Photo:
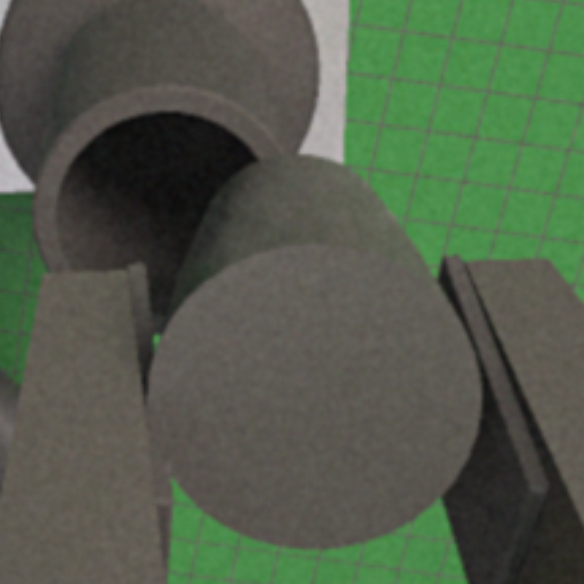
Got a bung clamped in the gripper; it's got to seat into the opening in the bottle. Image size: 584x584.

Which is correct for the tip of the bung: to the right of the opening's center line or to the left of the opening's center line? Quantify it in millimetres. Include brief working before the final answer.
Tip at (294, 247), opening at (164, 216)
Gap along the axis ≈ 4.3 mm
Pushed straight in, it lands at (289, 231)
Its miss has a component of 120.5 px right
Scale that way ≈ 10.29 px/mm
Offset = 120.5 / 10.29 = 11.7 mm
Answer: Right, 11.7 mm

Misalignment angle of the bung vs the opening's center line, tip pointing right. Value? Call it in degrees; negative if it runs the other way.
4

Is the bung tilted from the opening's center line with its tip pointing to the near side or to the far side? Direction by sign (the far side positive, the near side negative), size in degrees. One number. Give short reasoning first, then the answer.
If it were straight, the bung would be seen about 23° from end-on
It's seen about 15° from end-on
Its back end leans 23 - 15 = 8° to the near side, so its tip points to the far side
Answer: 8

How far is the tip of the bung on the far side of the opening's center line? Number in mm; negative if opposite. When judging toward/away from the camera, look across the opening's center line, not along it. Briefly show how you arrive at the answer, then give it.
Tip at (294, 247), opening at (164, 216)
Gap along the axis ≈ 4.3 mm
Pushed straight in, it lands at (289, 231)
Its miss has a component of 38.2 px to the far side
Scale that way ≈ 9.48 px/mm
Offset = 38.2 / 9.48 = 4.0 mm
Answer: 4.0

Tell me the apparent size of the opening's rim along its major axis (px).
219 px

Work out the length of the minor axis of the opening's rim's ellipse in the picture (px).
203 px

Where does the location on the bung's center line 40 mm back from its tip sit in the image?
(310, 397)

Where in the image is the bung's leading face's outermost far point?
(309, 336)

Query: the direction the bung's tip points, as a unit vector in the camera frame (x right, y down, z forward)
[0.15, -0.31, 0.94]

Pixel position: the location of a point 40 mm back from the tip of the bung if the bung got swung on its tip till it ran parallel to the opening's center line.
(359, 464)

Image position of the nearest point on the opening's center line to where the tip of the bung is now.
(165, 232)

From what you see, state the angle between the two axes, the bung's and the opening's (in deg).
9°
